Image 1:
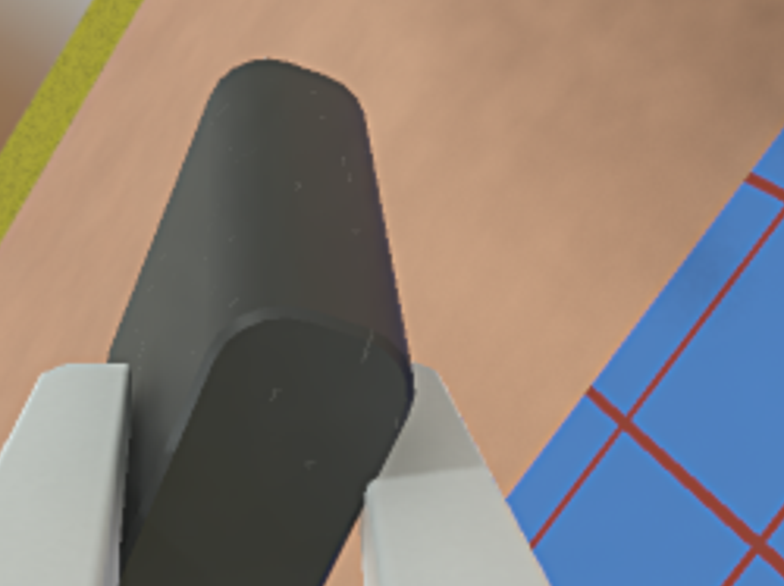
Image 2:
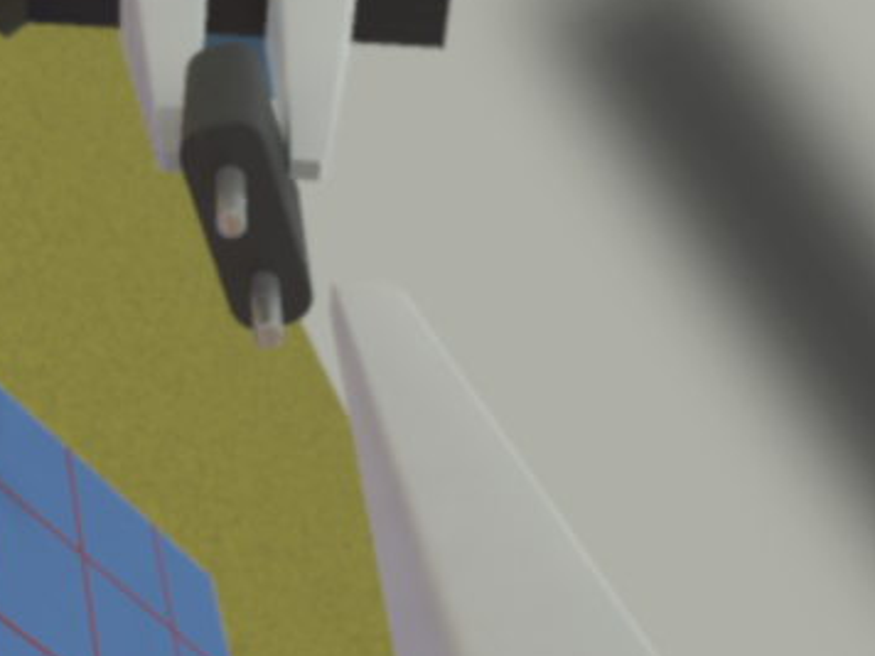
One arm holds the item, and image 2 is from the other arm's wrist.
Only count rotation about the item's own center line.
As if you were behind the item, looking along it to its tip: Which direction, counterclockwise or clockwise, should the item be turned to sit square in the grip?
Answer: counterclockwise
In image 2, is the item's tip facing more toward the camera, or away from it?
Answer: toward
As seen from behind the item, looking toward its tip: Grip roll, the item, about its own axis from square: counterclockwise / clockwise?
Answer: clockwise
